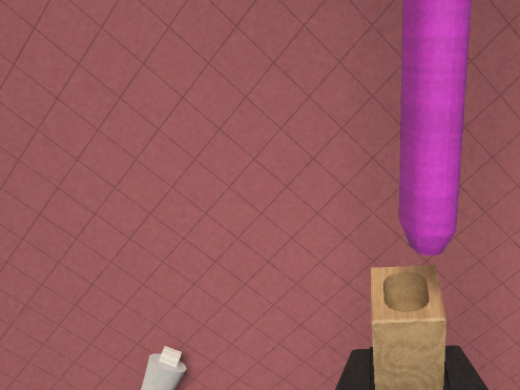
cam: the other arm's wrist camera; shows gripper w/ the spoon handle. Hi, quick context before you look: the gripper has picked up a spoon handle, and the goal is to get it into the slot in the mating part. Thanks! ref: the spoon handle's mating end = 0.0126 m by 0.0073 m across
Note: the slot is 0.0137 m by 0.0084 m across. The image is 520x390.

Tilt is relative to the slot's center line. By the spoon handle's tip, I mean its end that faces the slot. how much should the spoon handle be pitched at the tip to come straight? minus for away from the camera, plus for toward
-10.0°

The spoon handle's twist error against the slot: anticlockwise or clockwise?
The twist error is anticlockwise.

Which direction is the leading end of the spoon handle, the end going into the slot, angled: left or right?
left

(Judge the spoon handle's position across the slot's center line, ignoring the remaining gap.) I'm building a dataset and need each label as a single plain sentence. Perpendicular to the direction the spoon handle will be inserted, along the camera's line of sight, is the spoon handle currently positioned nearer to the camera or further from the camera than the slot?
It is positioned nearer to the camera.

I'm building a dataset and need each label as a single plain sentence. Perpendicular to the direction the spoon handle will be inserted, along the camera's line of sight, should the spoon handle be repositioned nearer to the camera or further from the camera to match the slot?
It should be repositioned further from the camera.

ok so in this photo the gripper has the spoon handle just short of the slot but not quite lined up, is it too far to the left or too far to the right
too far to the right

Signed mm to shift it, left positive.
3.5 mm

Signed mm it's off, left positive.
-3.5 mm
